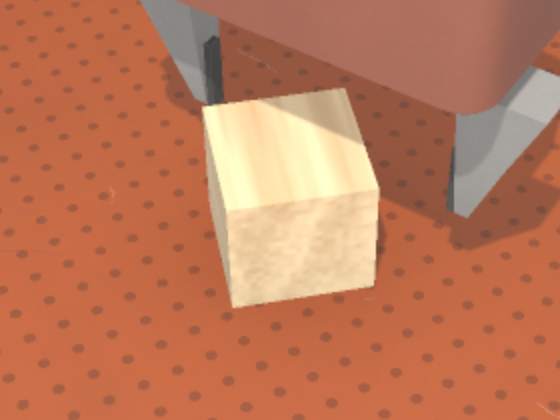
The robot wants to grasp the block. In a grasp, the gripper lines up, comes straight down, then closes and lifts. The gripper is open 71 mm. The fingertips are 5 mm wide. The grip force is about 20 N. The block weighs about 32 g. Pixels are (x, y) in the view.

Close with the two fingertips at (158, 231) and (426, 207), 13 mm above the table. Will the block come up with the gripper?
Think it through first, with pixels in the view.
Way in: clear.
The fingers overlap it by 23 mm from their tips.
Width at the pads: 37 mm
Once gripped, the pads press on it about 5° from head-on.
Weight: about 32 g
Center of mass: (289, 197), 3 mm horizontally from the middle of where it's gripped
The pads can hold that.
Answer: Yes
